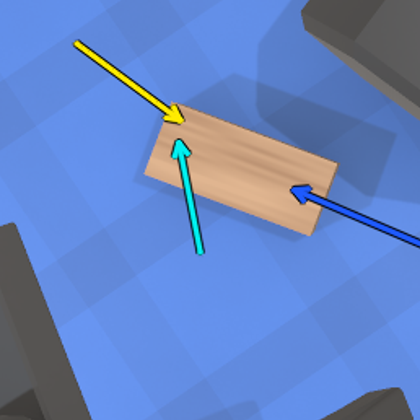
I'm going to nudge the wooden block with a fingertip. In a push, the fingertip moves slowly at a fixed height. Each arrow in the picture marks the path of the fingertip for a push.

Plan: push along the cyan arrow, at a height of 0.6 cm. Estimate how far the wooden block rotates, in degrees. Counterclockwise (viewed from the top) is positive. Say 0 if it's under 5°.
-32
